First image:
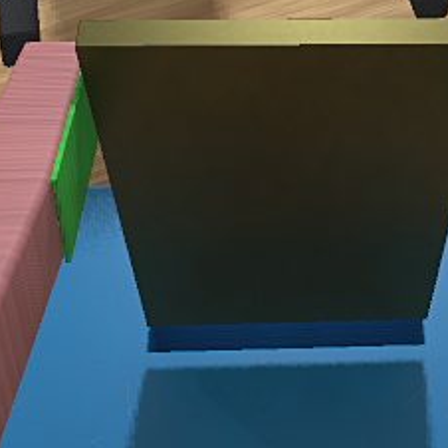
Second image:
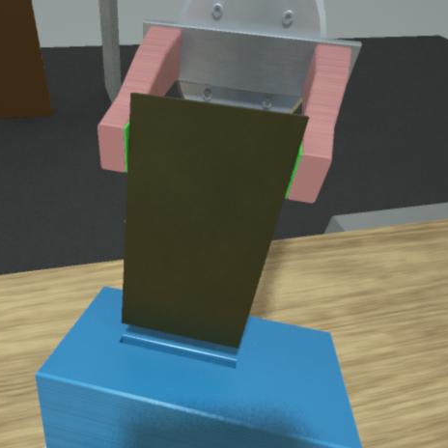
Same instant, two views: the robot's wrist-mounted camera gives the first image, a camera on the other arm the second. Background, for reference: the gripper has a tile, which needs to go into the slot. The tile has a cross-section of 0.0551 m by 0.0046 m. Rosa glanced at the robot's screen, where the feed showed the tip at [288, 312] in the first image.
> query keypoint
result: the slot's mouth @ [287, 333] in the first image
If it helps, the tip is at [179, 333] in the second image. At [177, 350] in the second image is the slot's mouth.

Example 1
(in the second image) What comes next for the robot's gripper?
It's lined up and straight, so push it straight in.
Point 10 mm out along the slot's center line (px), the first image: [287, 312]
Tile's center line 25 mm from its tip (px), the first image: [288, 253]
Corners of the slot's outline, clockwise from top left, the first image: [149, 321], [422, 314], [424, 344], [147, 351]
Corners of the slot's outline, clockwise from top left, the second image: [122, 334], [236, 360], [235, 368], [118, 341]
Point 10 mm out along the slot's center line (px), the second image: [180, 334]
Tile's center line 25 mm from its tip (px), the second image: [187, 285]
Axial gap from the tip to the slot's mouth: 10.5 mm
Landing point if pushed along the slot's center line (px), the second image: [176, 350]
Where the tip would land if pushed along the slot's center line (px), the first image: [288, 333]
